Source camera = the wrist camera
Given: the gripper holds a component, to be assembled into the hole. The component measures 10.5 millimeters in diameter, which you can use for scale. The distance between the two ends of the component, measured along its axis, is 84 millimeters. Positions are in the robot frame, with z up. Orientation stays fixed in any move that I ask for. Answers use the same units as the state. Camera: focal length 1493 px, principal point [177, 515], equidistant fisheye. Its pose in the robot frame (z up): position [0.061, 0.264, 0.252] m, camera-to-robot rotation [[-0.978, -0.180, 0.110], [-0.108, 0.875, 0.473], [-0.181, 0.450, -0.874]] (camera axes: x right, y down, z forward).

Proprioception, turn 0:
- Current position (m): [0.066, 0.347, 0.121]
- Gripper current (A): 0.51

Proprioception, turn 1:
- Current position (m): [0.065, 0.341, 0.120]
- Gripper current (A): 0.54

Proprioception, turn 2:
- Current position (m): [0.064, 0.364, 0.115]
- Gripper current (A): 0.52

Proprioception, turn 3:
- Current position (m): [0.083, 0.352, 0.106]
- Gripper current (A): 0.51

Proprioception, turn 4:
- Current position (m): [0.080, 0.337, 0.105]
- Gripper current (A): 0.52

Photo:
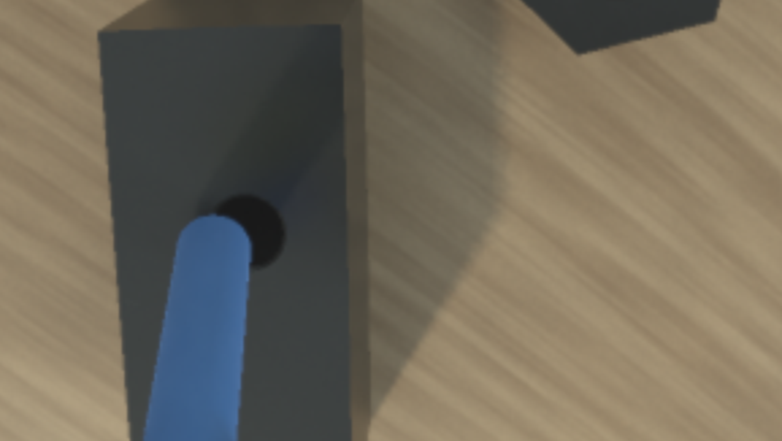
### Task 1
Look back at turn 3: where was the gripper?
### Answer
[0.083, 0.352, 0.106]
